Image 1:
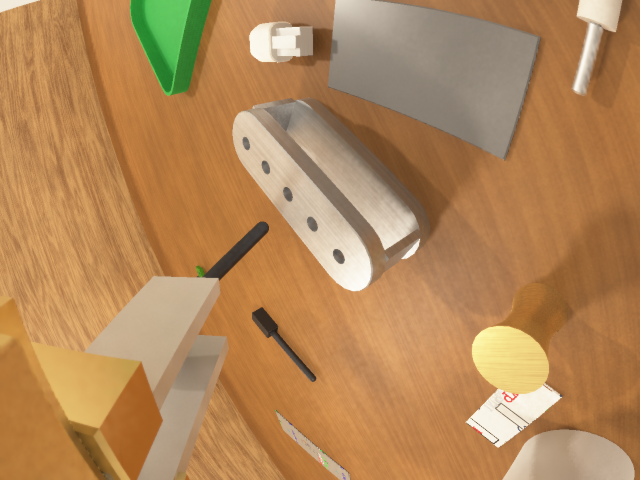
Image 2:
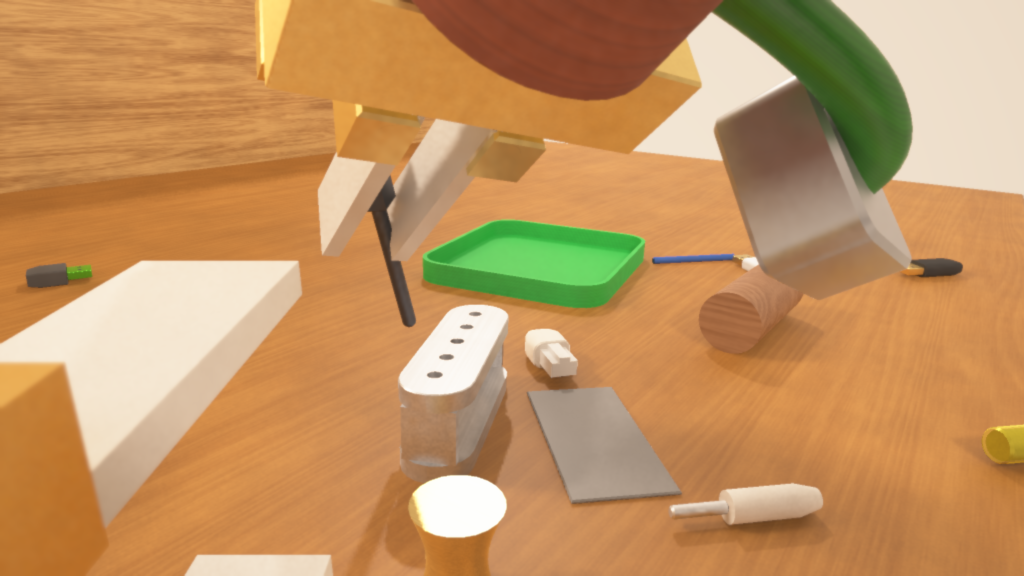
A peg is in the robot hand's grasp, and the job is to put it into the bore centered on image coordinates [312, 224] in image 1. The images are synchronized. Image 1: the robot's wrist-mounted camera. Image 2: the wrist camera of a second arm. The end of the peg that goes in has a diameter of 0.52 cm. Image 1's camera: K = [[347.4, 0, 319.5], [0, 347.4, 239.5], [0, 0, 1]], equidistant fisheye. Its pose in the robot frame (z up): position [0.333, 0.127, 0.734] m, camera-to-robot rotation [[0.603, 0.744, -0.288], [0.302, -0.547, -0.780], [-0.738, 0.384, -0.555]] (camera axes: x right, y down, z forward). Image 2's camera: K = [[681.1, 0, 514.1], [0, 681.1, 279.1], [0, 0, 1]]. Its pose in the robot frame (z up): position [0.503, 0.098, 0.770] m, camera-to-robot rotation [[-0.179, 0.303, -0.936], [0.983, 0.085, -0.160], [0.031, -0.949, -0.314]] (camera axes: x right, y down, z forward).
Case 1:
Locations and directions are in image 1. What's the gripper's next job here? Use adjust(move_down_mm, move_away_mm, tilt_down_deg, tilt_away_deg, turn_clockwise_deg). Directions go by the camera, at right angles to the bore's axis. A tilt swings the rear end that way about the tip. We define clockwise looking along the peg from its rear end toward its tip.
adjust(6.8, -23.8, -18, 1, 0)
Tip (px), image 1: (266, 224)
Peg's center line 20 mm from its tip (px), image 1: (231, 258)
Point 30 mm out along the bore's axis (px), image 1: (234, 261)
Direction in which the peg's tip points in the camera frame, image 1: [0.57, -0.64, 0.52]
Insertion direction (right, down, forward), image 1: [0.74, -0.38, 0.56]
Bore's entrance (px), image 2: (446, 357)
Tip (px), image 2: (410, 325)
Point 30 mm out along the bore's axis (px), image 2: (446, 274)
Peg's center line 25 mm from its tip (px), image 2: (395, 269)
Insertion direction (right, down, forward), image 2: [-0.03, 0.95, 0.31]
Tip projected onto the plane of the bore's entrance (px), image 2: (410, 333)
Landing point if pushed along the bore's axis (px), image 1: (273, 221)
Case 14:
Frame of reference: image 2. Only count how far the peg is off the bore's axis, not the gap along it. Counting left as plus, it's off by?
12.7 mm
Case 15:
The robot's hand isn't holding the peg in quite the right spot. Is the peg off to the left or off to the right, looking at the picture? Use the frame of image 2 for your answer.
It's off to the left.
